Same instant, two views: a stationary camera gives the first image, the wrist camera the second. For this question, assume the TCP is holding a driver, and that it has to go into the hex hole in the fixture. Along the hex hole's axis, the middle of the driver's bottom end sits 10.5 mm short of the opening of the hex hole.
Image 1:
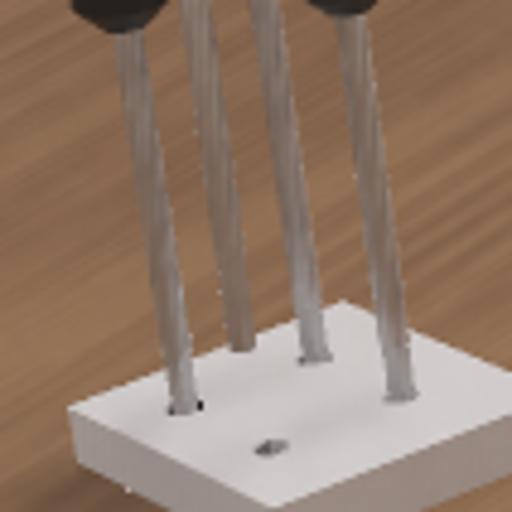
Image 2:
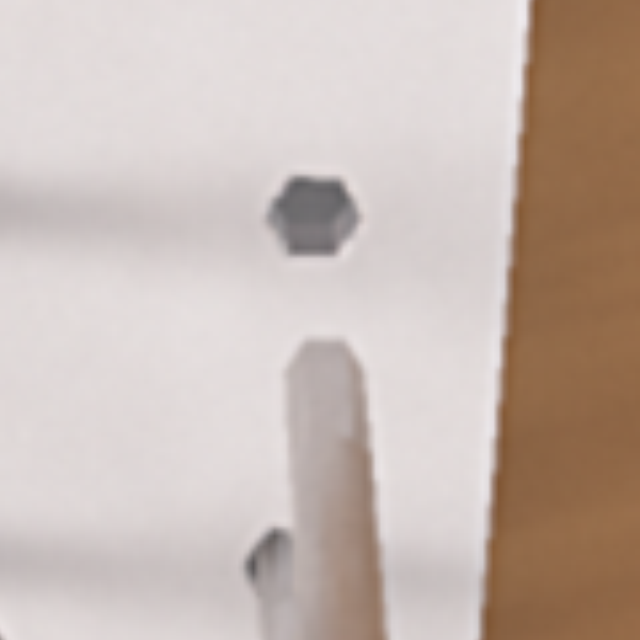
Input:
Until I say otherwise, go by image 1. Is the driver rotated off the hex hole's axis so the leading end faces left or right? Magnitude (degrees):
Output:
left, 1 degree

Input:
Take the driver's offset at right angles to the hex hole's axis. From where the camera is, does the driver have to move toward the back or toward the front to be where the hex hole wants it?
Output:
front

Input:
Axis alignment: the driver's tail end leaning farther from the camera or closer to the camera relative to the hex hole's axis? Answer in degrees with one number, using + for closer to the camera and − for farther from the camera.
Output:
0

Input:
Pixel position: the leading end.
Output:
[242, 348]

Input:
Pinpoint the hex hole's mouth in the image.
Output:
[270, 447]

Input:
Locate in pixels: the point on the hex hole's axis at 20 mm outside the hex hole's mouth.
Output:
[243, 269]

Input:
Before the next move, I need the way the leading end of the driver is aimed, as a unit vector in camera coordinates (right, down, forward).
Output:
[0.14, 0.90, 0.42]

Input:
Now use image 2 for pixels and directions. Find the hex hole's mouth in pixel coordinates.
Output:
[314, 218]

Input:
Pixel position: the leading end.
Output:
[324, 369]

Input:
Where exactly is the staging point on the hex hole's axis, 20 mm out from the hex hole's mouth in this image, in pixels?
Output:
[334, 411]

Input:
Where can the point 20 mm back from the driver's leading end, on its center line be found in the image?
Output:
[339, 588]

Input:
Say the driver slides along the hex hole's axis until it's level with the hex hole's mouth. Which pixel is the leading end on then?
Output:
[314, 270]

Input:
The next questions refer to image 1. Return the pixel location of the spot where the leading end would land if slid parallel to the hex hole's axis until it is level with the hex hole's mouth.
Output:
[256, 442]

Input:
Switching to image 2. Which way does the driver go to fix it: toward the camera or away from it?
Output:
Toward the camera, 2.3 mm.

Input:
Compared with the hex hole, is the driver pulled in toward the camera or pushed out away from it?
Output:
Pushed out
